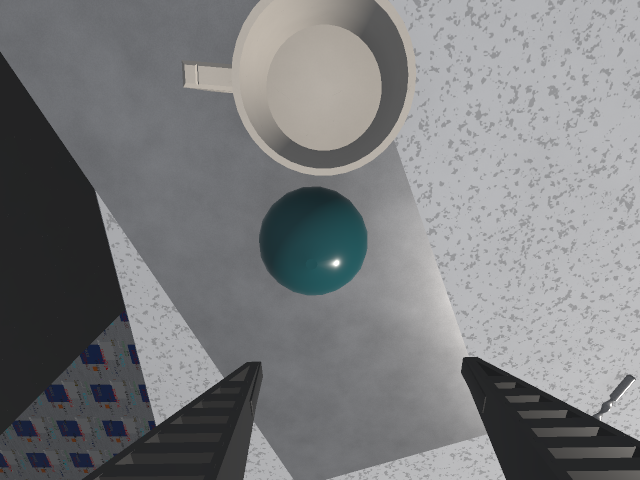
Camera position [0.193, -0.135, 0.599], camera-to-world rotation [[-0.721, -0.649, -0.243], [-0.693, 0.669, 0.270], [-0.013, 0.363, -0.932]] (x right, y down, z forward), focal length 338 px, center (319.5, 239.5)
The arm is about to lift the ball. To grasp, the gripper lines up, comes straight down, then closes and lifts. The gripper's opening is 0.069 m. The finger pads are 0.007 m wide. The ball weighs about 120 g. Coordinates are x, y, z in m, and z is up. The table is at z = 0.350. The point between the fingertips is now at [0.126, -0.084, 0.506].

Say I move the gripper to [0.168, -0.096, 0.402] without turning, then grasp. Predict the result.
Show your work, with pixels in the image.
Open fingertips: [251, 193] and [368, 189]
Their height above the table: 0.052 m
Way in: clear.
Between the pads: nothing. They close 0.003 m to the side of it.
Answer: The fingers miss it, and close on air.

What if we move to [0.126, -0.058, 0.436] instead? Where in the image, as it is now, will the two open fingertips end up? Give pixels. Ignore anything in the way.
[253, 306] and [376, 303]

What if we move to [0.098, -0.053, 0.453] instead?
[280, 360] and [409, 358]
